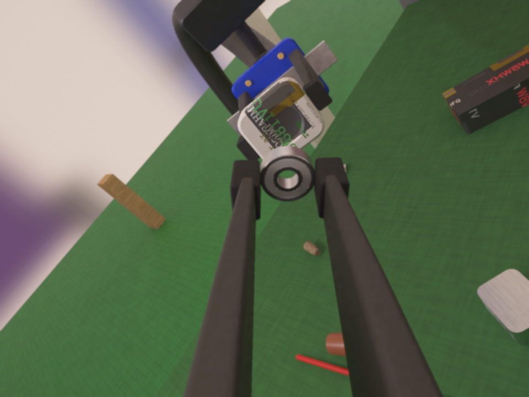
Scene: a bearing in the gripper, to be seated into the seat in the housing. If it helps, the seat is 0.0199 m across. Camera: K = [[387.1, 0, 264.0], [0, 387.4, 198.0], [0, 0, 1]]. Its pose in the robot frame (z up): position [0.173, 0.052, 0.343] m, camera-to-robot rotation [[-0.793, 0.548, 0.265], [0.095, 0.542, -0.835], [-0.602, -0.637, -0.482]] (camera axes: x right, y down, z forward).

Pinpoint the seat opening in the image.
(283, 125)
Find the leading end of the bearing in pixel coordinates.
(287, 169)
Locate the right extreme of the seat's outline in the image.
(302, 125)
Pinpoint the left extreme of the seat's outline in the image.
(264, 125)
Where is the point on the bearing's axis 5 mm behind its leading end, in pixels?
(287, 177)
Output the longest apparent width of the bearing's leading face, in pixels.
53 px
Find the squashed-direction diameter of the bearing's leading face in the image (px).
46 px
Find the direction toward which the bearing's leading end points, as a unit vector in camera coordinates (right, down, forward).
[0.00, -0.57, 0.82]
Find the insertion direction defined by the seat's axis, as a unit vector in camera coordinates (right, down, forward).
[0.03, -0.41, 0.91]
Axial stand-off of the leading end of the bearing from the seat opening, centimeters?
Hard to tell from nearly end-on: about 6.30 to 8.50 cm. A side view would help.
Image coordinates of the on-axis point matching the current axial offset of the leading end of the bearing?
(287, 170)
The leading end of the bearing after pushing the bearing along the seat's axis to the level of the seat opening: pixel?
(283, 125)
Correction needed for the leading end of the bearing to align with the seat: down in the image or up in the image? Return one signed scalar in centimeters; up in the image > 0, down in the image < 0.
0.00
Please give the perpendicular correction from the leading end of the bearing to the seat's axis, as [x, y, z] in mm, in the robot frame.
[0.0, 0.0, 0.0]
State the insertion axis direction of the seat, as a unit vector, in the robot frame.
[0.00, -0.98, -0.20]
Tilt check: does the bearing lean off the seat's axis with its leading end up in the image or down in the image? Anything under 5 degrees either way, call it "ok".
Up
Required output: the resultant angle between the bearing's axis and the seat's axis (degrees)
11 degrees
